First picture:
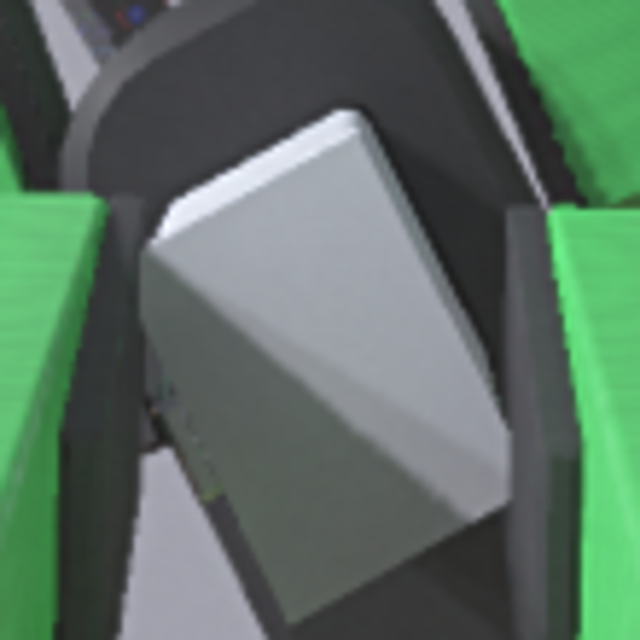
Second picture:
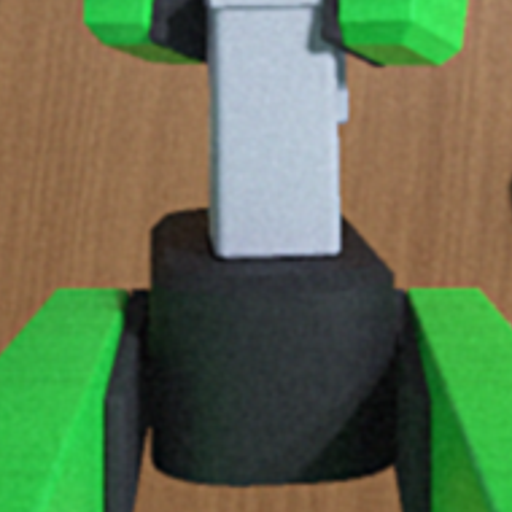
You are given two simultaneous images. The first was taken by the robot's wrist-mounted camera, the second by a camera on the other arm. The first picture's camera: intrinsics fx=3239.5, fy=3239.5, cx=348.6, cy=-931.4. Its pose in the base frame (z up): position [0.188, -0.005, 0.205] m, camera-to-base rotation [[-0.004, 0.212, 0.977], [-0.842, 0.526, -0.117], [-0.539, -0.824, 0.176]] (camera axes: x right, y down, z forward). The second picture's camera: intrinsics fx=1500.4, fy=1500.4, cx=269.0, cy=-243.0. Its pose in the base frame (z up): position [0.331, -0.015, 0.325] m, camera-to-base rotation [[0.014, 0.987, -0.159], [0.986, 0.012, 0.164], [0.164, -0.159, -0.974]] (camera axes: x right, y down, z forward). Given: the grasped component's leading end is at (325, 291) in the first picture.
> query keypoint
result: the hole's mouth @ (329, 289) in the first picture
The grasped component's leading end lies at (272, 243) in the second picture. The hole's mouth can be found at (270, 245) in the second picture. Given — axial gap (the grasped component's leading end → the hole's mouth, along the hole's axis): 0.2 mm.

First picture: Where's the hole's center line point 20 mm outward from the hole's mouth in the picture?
(325, 359)

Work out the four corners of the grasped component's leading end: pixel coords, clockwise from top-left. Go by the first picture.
(158, 210), (356, 100), (494, 372), (294, 486)

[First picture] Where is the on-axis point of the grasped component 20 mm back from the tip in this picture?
(323, 360)

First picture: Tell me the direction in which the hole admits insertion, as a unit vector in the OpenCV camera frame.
[0.00, 0.22, 0.98]

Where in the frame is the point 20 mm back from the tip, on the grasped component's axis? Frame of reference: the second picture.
(268, 20)

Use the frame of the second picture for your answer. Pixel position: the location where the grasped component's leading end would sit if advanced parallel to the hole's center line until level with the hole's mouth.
(272, 245)

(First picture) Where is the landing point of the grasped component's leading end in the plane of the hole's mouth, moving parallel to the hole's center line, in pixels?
(325, 290)

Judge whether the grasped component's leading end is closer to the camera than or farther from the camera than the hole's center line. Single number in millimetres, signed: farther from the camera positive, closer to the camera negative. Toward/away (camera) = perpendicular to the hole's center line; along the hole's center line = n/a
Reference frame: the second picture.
0

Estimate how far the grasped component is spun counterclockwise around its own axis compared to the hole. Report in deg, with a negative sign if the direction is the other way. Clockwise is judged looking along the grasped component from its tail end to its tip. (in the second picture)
0

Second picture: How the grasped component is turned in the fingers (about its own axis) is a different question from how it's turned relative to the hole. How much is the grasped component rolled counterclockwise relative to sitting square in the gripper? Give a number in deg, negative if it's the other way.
29

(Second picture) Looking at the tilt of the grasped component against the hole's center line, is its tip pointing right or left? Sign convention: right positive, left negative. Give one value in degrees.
0

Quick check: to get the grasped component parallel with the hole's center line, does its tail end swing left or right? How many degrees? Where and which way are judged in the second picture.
0°
